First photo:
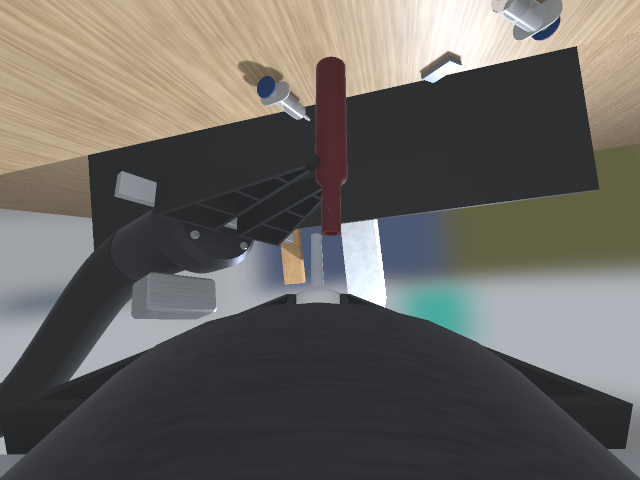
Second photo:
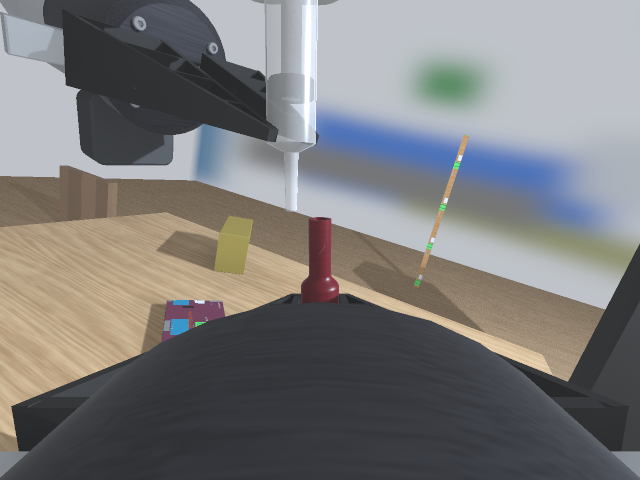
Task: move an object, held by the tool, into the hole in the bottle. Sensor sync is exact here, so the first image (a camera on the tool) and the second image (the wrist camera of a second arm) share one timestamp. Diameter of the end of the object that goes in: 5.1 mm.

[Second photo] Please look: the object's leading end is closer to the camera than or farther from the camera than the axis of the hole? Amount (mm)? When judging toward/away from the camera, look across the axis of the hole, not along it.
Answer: Farther, 0.6 mm
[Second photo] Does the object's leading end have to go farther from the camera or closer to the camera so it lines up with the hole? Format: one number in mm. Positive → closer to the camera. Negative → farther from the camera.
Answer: 0.6
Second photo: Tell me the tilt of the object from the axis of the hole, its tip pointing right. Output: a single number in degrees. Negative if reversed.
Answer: -1
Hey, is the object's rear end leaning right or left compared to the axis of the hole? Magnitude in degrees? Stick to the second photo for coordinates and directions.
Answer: Right, 1°
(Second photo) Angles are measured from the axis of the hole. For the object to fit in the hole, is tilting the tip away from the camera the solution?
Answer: Yes
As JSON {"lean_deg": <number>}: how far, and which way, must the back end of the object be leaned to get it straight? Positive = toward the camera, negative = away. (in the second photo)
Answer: {"lean_deg": 2}
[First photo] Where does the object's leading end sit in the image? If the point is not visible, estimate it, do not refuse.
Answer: (316, 234)
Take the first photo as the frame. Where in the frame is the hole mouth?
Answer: (331, 233)
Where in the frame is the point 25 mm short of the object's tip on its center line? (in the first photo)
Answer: (317, 297)
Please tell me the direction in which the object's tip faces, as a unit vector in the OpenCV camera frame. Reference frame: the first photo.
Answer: [-0.03, -0.97, 0.25]
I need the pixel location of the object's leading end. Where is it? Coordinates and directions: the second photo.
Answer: (291, 210)
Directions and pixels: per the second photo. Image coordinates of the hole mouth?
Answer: (319, 218)
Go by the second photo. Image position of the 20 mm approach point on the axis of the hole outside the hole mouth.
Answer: (319, 163)
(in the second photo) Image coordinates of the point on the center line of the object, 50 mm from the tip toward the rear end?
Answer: (291, 62)
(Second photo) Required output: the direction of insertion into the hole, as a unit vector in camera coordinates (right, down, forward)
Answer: [0.00, 0.97, 0.23]
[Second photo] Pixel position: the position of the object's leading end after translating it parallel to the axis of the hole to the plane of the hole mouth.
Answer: (291, 218)
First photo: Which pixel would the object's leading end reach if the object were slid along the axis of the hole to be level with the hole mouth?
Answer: (316, 227)
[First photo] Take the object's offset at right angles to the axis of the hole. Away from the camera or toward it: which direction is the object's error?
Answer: Toward the camera.
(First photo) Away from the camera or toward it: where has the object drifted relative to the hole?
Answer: Toward it
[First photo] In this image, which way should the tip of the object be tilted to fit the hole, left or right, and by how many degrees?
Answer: Right, 2 degrees
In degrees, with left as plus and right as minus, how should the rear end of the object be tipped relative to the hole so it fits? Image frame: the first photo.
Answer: +2°
